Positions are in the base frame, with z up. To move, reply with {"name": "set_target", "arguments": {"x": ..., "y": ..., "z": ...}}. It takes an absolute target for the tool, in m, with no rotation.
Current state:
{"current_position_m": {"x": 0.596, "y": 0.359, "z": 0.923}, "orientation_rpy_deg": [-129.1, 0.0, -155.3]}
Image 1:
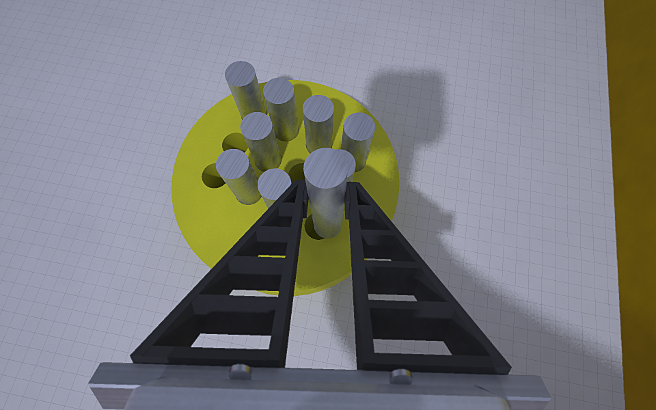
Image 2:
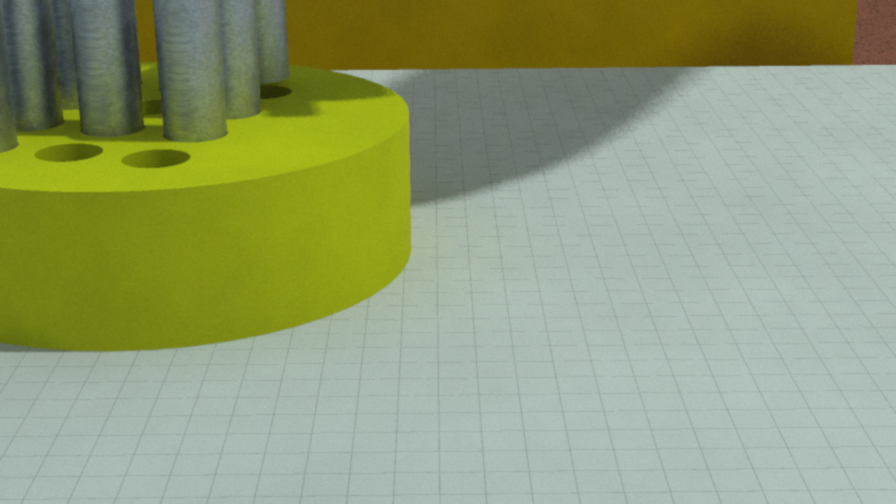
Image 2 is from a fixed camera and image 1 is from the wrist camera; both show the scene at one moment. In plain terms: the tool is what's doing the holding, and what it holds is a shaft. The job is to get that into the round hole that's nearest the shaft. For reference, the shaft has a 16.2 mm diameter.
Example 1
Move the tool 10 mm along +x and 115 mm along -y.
{"name": "set_target", "arguments": {"x": 0.606, "y": 0.244, "z": 0.923}}
